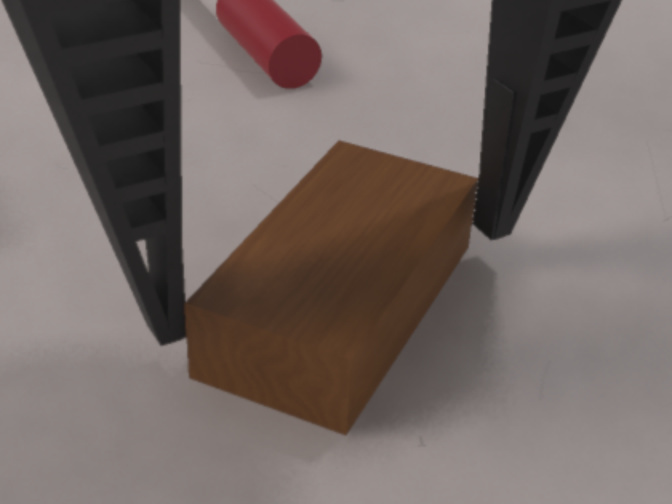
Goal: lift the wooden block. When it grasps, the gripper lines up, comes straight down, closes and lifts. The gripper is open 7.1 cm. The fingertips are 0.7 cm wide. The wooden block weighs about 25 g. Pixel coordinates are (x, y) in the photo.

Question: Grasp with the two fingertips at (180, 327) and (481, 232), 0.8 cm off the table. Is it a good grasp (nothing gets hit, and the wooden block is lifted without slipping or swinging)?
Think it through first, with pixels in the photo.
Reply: Way in: clear.
The fingers overlap it by 1.0 cm from their tips.
Width at the pads: 5.9 cm
Once gripped, the pads press on it about 25° from head-on.
Weight: about 25 g
Center of mass: (342, 272), 0.0 cm horizontally from the middle of where it's gripped
The pads can hold that.
Answer: Yes.
